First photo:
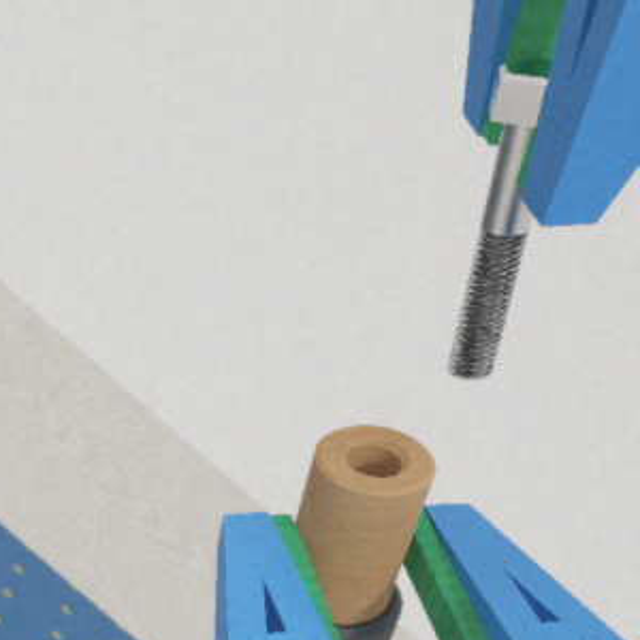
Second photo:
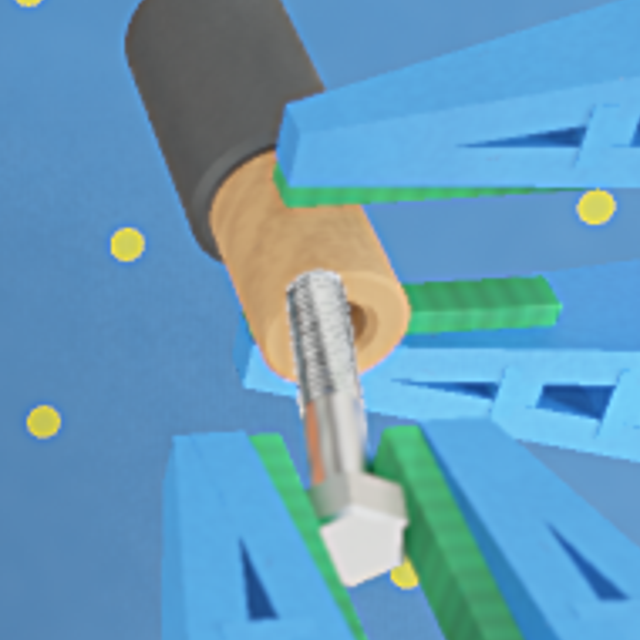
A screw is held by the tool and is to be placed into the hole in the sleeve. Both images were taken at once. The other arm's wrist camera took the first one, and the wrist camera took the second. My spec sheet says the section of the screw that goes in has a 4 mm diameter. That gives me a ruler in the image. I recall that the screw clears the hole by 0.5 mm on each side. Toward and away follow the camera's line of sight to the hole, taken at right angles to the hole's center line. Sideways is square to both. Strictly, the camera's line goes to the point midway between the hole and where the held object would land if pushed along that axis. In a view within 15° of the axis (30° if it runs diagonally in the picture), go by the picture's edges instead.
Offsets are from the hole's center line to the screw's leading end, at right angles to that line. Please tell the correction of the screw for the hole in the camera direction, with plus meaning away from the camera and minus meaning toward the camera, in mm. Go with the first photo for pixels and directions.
-8.0 mm
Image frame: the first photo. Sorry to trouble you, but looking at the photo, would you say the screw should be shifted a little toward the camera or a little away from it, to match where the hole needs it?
toward
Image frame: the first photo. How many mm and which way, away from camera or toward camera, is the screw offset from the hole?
8.0 mm away from the camera.
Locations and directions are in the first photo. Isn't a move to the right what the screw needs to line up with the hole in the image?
No
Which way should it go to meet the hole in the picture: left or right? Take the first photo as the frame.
Left
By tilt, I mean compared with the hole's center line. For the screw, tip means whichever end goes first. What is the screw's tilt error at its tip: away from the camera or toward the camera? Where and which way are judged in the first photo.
The tip is off by 7.7° toward the camera.
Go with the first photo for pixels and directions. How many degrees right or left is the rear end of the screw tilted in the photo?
5.2° left.
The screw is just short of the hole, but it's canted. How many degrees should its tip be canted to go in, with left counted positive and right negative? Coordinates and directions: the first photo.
+5.2°
